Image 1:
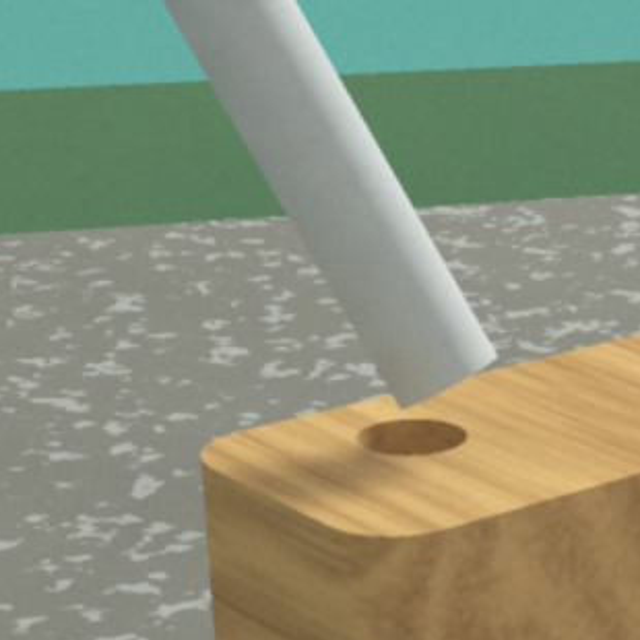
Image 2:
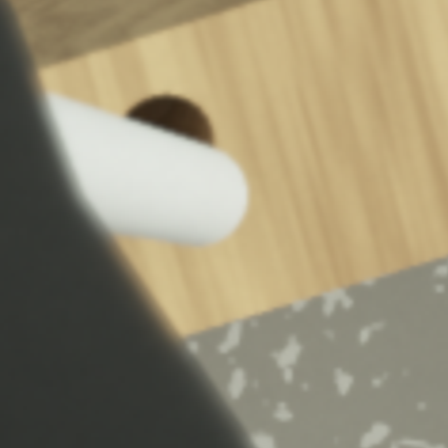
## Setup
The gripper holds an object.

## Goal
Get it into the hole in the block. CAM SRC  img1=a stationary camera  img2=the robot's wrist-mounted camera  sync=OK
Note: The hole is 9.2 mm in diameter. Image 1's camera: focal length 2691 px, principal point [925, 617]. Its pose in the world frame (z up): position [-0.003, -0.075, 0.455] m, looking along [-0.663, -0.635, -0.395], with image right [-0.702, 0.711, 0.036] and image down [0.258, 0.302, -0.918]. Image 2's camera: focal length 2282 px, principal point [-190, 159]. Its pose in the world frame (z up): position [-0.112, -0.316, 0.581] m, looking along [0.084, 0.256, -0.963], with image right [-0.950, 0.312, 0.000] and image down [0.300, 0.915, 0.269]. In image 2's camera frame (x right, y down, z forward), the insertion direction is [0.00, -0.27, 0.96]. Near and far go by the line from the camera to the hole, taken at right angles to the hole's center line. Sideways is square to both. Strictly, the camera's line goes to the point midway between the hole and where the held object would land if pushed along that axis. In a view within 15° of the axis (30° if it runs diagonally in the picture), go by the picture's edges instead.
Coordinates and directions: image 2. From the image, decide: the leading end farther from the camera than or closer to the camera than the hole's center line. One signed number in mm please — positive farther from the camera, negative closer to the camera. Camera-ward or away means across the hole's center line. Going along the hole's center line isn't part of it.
4.2

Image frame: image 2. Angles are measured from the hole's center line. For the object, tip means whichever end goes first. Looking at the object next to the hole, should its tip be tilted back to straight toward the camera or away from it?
Its tip should be tilted back toward the camera.

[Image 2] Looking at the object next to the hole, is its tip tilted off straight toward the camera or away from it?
Its tip is tilted off away from the camera.

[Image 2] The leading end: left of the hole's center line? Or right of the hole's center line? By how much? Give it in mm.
0.1 mm right

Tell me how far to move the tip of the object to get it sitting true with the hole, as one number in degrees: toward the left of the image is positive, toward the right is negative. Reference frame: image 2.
10°

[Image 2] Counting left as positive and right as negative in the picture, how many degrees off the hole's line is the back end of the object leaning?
10°
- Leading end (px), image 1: [448, 382]
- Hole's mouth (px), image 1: [411, 436]
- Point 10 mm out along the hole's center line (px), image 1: [407, 322]
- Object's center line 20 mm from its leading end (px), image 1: [323, 164]
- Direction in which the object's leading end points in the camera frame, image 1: [0.46, 0.85, 0.25]
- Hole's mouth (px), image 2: [164, 142]
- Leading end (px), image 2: [196, 196]
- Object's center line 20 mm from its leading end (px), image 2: [140, 182]
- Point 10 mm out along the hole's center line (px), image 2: [181, 172]
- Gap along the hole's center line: 5.6 mm
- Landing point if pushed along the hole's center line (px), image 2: [187, 178]
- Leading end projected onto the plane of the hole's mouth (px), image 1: [450, 446]
